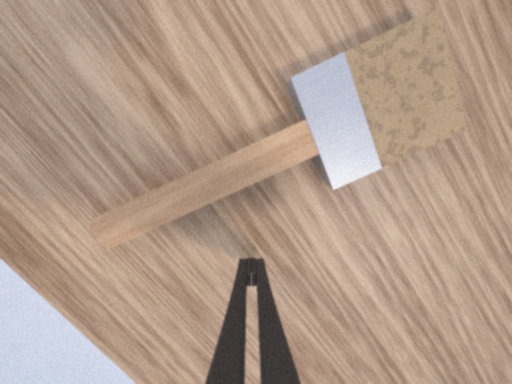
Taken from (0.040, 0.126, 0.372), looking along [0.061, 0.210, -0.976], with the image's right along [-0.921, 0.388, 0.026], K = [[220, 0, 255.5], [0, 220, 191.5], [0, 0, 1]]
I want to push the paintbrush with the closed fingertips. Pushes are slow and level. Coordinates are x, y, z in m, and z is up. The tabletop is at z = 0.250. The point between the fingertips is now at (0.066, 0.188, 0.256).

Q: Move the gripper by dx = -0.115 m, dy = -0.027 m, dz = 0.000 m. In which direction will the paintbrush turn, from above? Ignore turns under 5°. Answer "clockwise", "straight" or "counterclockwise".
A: straight
